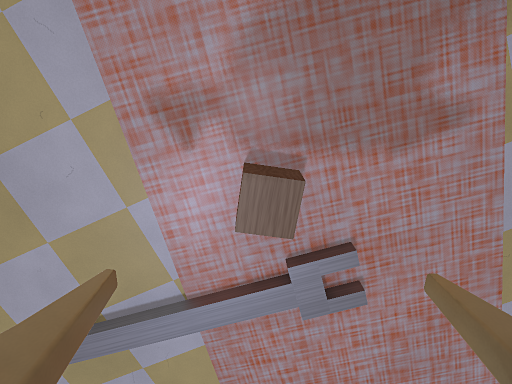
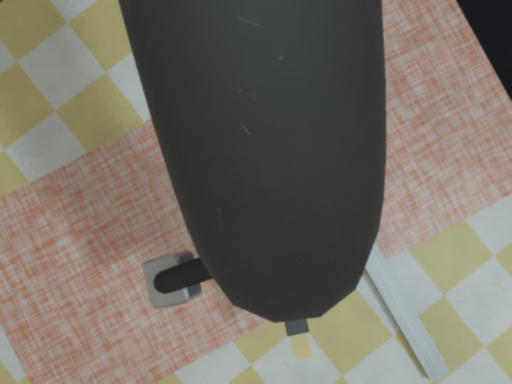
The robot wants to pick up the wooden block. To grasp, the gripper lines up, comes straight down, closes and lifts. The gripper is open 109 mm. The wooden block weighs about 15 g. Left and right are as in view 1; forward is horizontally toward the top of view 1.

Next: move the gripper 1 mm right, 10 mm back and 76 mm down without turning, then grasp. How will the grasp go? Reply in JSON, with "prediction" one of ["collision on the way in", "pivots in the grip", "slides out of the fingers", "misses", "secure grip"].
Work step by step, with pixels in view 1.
Open fingertips: (172, 216) and (355, 220)
Their height above the table: 7 mm
Way in: clear.
The fingers overlap it by 15 mm from their tips.
Width at the pads: 33 mm
Once gripped, the pads press on it head-on.
Weight: about 15 g
Center of mass: (268, 200), 15 mm horizontally from the middle of where it's gripped
The pads can hold that.
Answer: {"prediction": "secure grip"}
